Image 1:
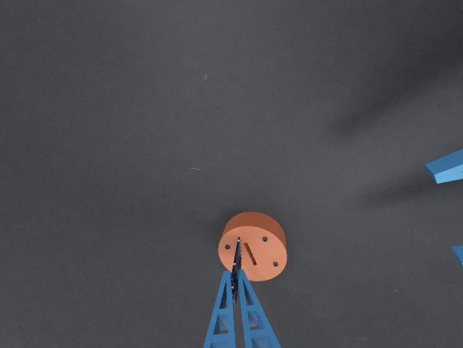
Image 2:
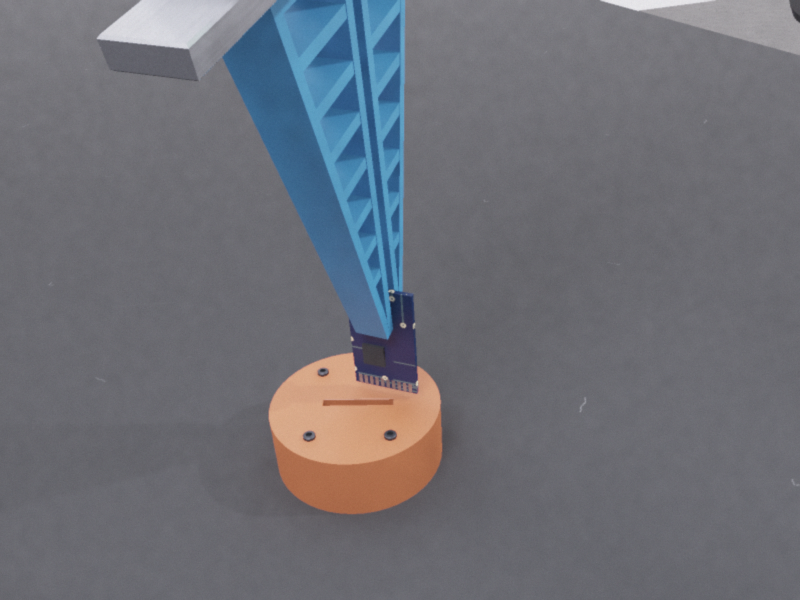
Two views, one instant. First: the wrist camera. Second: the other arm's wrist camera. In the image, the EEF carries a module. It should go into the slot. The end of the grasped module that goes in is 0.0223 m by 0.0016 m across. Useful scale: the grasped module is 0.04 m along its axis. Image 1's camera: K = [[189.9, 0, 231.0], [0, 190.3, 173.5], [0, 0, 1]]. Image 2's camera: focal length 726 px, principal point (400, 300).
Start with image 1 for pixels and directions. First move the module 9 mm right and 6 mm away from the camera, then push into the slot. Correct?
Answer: Not yet. Swing the module's rear end 3° left, pivoting on its tip. Turn it 19° counterclockwise, as seen from its rear end. Then make that move, and slide it straight in.
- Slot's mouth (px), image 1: (250, 254)
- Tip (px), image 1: (240, 248)
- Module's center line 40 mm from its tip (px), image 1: (233, 292)
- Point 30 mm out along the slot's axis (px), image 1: (245, 286)
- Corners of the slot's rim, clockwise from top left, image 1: (243, 243), (246, 242), (257, 264), (253, 265)
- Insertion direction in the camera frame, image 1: [0.20, -0.35, 0.92]
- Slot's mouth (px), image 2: (358, 402)
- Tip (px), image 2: (387, 386)
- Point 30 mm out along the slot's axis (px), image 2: (350, 328)
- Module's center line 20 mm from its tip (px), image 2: (383, 340)
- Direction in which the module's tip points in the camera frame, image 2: [0.06, 0.82, 0.57]
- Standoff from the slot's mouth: 2 mm
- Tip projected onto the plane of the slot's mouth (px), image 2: (387, 392)
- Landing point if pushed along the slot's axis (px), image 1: (240, 246)
